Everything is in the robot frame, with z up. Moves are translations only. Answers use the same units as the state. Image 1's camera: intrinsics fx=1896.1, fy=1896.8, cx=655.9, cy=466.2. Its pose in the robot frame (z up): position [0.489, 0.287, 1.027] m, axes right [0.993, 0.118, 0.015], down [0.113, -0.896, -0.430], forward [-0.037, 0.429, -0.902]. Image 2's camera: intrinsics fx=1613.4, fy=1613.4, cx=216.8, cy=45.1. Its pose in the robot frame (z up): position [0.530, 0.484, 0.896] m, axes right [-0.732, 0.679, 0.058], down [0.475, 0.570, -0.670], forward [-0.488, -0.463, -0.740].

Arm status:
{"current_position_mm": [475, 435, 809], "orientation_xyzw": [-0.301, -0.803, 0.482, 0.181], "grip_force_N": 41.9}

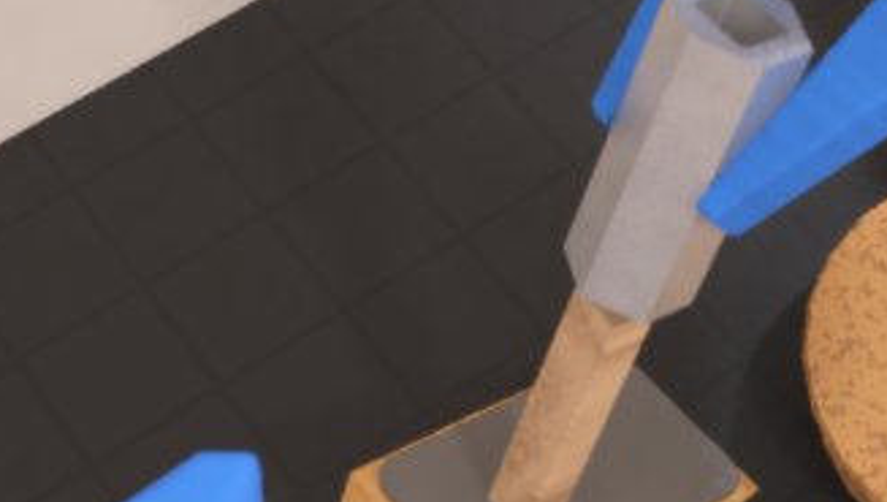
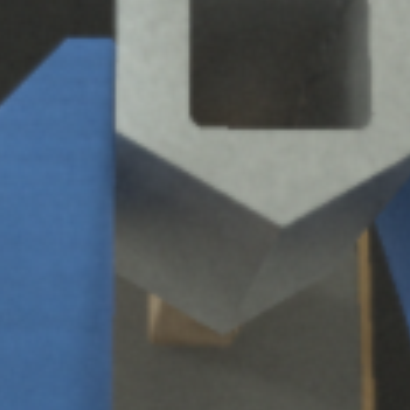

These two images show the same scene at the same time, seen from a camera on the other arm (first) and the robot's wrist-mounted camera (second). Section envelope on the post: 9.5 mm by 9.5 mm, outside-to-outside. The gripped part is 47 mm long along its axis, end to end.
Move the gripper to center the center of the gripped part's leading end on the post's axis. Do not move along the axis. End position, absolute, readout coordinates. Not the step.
[475, 435, 809]
